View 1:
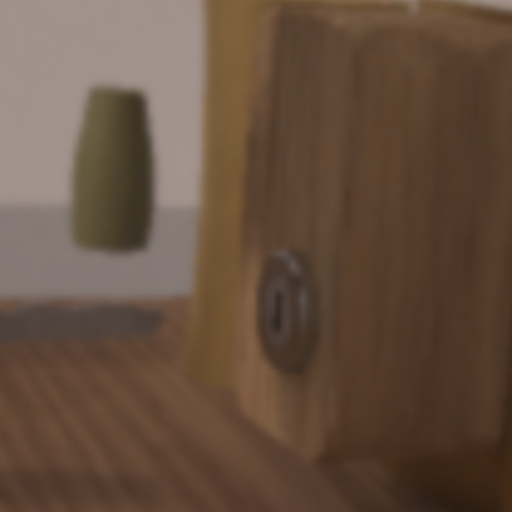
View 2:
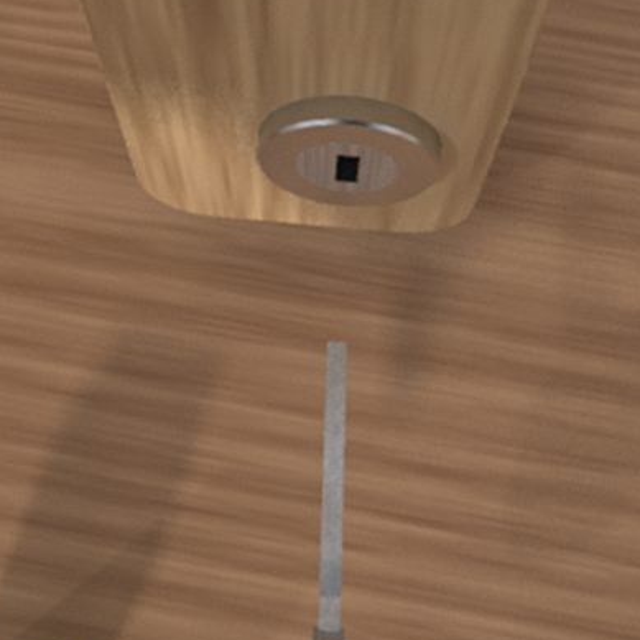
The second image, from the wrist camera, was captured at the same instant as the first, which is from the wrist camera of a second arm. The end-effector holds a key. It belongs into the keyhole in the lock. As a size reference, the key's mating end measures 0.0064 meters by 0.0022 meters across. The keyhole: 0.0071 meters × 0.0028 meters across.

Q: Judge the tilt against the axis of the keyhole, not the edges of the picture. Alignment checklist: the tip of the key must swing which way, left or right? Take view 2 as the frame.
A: right
